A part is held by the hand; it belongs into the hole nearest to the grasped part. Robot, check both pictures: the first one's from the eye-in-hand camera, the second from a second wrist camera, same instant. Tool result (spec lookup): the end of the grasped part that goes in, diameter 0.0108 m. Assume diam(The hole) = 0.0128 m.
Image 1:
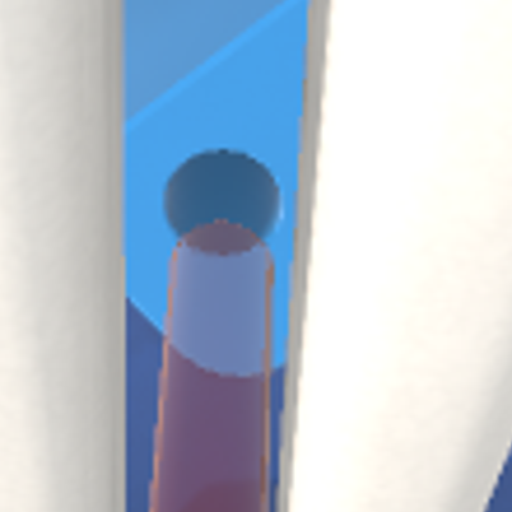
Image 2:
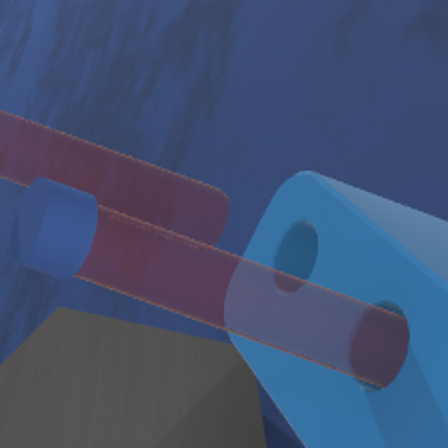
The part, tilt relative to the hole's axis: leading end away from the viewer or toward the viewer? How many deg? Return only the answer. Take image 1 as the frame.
toward, 2°
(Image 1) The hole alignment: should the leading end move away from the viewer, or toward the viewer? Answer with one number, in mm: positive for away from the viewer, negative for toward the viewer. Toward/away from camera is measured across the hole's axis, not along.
2.2
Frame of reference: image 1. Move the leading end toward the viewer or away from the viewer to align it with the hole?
away
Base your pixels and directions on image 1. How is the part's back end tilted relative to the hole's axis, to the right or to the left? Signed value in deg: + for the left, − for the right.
1
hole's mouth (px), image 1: (223, 204)
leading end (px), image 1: (222, 262)
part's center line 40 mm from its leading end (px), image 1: (209, 498)
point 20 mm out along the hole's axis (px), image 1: (221, 299)
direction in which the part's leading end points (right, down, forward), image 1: [0.01, -0.70, 0.71]
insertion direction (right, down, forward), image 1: [-0.01, -0.67, 0.74]
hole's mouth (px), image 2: (293, 257)
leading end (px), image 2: (214, 220)
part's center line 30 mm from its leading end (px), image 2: (48, 161)
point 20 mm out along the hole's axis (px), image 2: (187, 218)
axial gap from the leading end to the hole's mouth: 16.2 mm
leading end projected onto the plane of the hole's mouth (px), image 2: (301, 252)
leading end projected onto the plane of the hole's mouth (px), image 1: (223, 187)
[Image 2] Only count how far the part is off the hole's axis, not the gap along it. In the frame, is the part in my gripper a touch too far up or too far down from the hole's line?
up
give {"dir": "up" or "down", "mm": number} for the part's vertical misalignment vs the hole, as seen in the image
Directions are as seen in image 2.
{"dir": "up", "mm": 1.2}
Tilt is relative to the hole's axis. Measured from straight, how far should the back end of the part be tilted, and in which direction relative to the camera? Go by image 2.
3°, toward the camera
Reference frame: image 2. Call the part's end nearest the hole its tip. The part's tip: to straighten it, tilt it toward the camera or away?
Away, by 3°.
